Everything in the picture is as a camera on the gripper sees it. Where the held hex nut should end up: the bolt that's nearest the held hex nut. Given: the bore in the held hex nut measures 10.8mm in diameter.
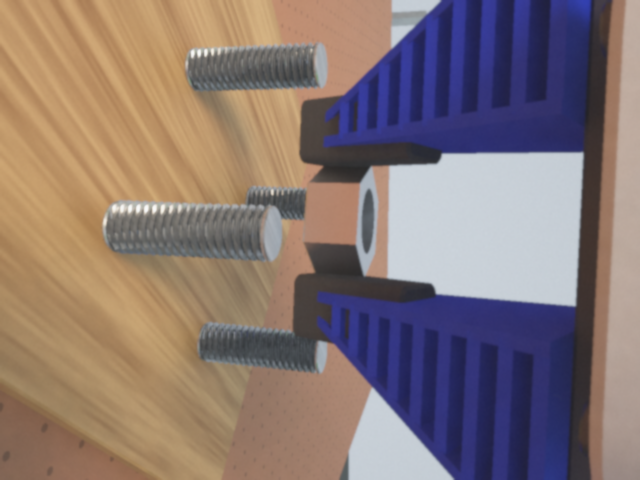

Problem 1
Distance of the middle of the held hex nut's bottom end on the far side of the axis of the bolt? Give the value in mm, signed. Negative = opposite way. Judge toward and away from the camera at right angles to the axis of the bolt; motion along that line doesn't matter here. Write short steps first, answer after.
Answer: Leading end at [318, 219], bolt at [273, 233]
Gap along the axis ≈ 7.8 mm
Pushed straight on, it lands at [274, 217]
Its miss has a component of 0.1 px closer to the camera
Scale that way ≈ 1.94 px/mm
Offset = 0.1 / 1.94 = 0.1 mm
Final answer: -0.1
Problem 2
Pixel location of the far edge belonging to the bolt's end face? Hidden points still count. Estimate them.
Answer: [282, 233]
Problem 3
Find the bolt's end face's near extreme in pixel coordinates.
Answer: [264, 233]
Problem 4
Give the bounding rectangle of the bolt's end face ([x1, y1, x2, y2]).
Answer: [263, 206, 282, 261]
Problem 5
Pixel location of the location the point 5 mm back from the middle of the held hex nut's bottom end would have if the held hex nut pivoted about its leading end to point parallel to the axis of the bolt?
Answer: [347, 220]
